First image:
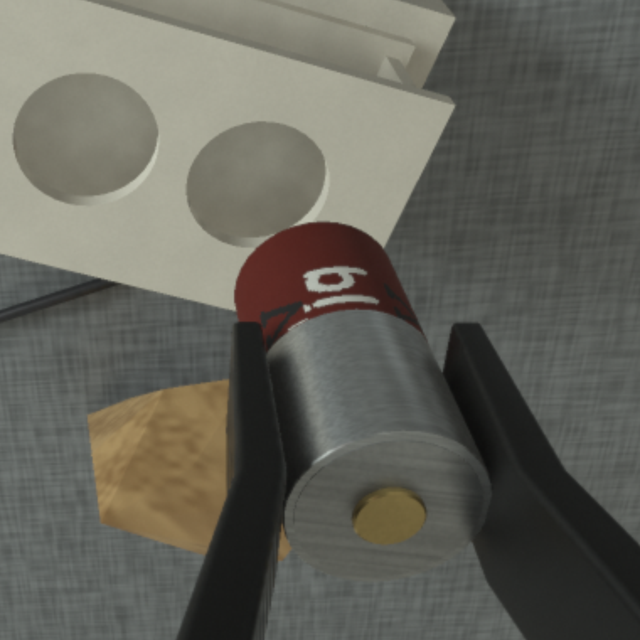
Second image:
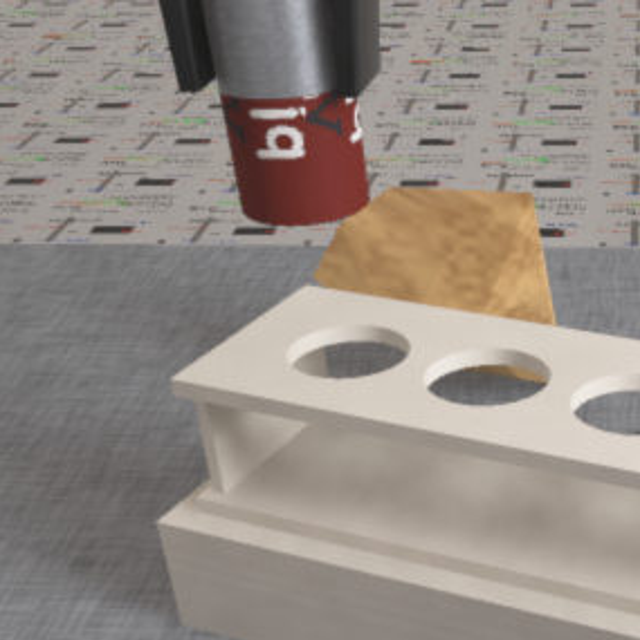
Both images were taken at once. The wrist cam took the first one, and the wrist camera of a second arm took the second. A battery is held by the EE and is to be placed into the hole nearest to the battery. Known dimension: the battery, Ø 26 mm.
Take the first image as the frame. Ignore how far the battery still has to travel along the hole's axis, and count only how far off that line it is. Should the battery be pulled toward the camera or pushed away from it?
pulled
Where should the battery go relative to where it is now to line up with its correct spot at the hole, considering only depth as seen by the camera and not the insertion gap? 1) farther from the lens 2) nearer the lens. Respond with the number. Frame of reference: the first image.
2
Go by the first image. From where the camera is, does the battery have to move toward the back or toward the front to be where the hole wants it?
front
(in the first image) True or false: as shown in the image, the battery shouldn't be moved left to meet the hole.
False
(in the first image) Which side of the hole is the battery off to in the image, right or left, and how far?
Right, 4.7 mm
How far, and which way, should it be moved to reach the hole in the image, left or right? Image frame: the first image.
4.7 mm left
